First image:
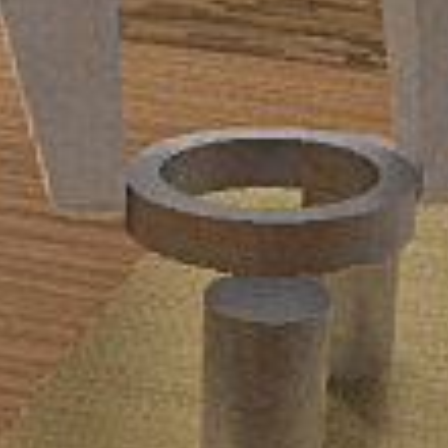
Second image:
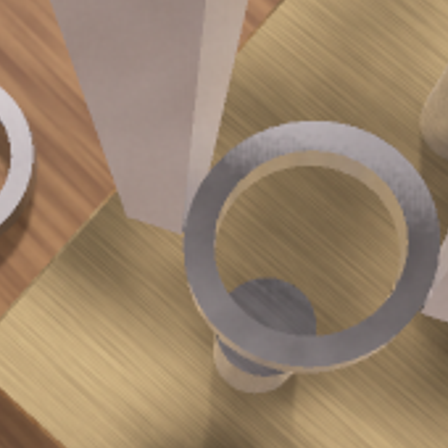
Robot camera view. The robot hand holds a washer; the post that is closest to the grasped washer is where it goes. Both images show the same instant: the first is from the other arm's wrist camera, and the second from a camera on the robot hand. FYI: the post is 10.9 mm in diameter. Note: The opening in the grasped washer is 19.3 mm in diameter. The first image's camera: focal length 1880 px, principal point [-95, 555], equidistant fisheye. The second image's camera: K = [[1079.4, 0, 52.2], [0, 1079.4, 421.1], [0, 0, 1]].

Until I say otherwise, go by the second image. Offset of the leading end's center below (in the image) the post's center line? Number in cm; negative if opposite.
-0.72
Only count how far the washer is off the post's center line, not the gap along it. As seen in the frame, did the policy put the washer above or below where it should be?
Above
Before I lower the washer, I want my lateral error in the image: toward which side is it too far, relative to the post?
The right.
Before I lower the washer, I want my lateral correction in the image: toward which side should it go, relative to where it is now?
The left.
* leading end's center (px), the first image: [270, 223]
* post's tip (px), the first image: [267, 296]
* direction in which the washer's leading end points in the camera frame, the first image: [0.07, 0.86, 0.50]
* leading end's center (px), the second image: [305, 254]
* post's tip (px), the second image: [265, 327]
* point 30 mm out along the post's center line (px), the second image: [286, 275]
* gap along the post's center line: 0.33 cm
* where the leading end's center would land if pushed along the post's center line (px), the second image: [303, 260]
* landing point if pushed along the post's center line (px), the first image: [268, 258]
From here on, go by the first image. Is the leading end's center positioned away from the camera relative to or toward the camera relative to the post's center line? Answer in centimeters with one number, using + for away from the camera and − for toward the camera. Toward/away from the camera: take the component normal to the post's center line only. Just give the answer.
0.83
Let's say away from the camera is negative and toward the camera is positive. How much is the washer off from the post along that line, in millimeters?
-8.3 mm
